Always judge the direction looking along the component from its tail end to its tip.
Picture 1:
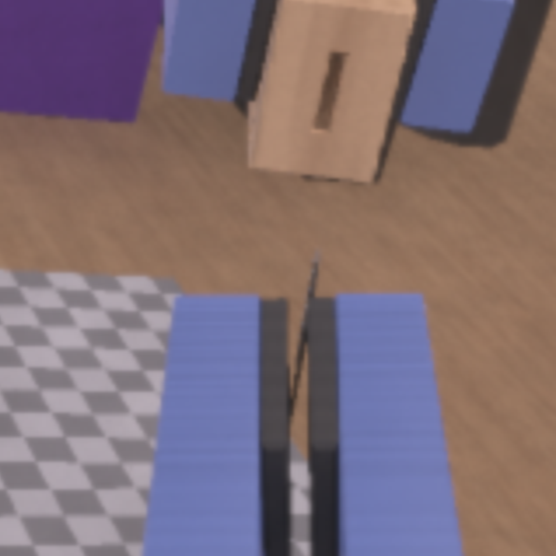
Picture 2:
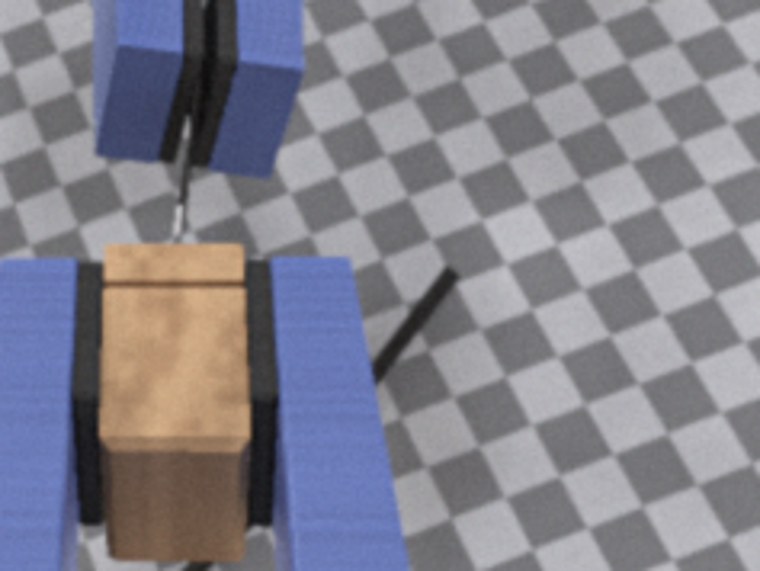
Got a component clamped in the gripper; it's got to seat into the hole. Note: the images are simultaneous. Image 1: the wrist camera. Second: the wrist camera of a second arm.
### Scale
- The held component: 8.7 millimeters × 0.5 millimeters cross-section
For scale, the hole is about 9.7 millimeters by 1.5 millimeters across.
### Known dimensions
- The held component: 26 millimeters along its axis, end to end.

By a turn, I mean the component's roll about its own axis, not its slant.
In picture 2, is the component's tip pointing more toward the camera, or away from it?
Toward

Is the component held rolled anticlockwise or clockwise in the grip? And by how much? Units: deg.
11° clockwise
